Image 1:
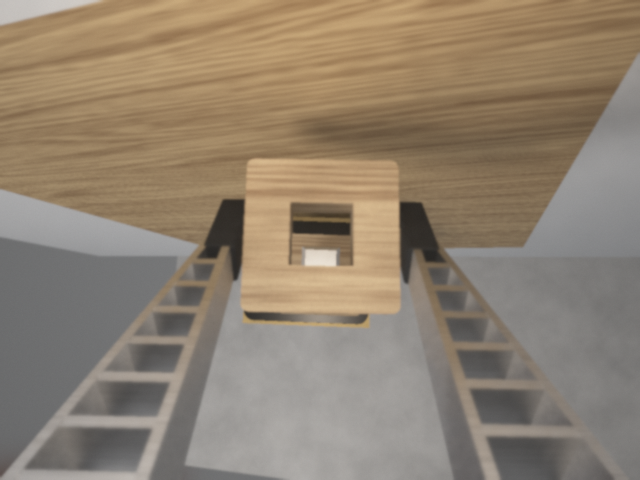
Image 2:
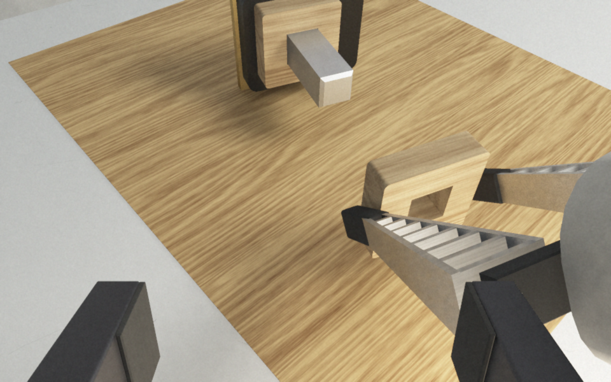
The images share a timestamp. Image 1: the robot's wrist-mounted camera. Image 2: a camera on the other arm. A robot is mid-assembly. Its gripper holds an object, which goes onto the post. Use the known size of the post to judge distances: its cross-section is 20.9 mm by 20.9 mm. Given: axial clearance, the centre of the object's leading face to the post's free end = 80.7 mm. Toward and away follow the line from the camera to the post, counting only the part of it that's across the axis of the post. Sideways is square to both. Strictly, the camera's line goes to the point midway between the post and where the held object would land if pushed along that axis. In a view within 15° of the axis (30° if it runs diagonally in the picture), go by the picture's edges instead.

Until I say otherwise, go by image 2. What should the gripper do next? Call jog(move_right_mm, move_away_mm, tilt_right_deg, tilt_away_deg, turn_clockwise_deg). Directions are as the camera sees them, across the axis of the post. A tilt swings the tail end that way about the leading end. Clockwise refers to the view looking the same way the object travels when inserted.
jog(0.2, 0.2, 0, 0, 1)
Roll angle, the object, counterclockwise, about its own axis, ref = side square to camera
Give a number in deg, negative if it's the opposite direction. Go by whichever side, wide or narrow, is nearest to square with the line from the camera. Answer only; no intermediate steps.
-32
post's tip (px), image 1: (320, 265)
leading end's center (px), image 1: (321, 241)
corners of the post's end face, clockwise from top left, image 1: (305, 249), (336, 250), (335, 281), (304, 280)
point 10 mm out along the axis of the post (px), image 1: (320, 263)
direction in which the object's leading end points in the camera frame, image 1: [0.01, 0.19, 0.98]
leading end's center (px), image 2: (410, 185)
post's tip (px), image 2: (337, 91)
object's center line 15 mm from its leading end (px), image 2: (427, 207)
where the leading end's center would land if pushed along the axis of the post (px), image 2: (336, 91)
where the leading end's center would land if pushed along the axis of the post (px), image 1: (320, 265)
